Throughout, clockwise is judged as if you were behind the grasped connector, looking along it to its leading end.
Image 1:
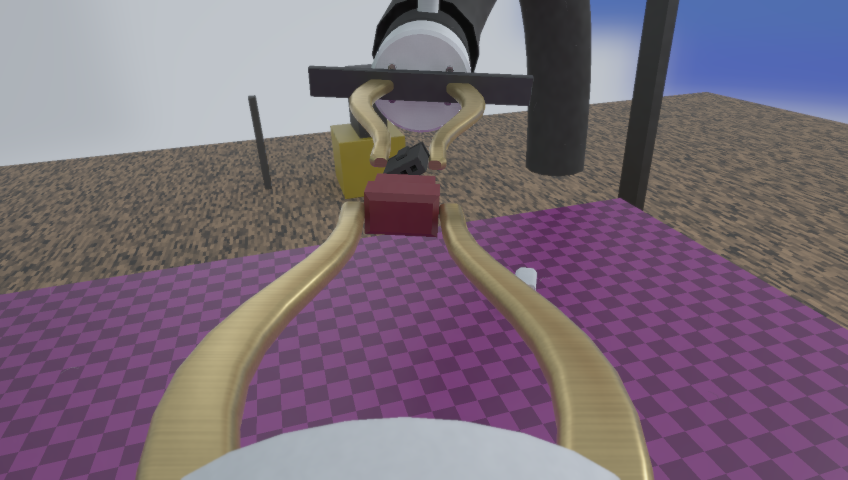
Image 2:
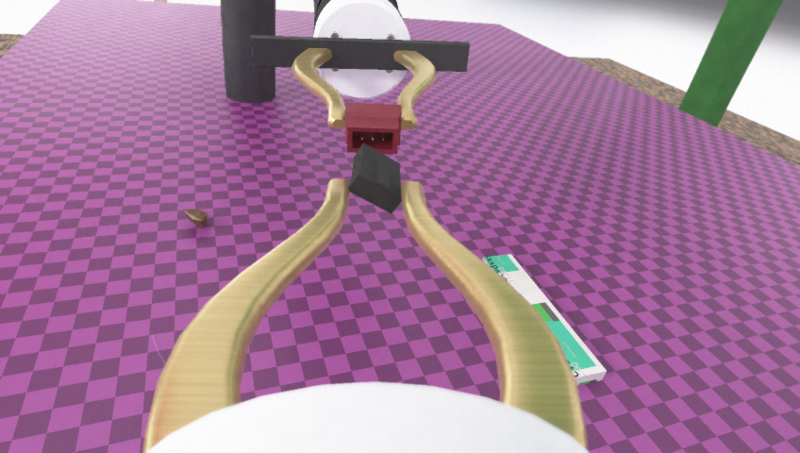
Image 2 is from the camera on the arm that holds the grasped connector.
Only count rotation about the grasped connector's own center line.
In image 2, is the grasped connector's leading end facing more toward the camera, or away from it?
Away

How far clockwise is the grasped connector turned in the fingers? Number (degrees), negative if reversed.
31

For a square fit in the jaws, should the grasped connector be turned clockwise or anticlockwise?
Anticlockwise
